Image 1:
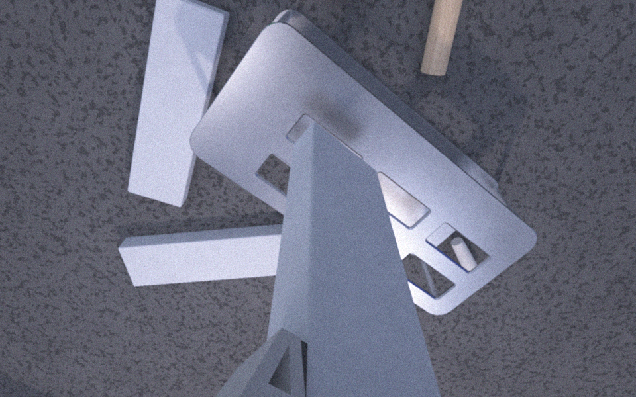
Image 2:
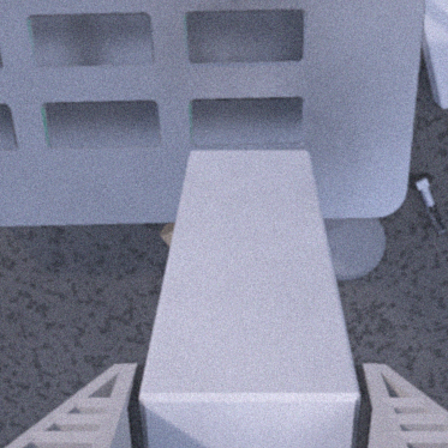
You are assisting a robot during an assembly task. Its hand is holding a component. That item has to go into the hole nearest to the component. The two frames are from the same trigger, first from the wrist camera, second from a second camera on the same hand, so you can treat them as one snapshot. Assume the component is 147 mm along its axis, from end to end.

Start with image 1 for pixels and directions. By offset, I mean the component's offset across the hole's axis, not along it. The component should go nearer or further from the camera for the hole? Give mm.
Further, 7.0 mm.

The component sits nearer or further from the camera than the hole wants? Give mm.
Nearer, 7.0 mm.

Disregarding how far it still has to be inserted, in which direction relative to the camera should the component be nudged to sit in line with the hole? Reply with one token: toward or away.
away

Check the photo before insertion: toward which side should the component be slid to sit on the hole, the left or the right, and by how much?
The left, 5.6 mm

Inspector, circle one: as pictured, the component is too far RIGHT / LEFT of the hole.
Right

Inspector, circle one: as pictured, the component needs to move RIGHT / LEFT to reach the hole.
Left
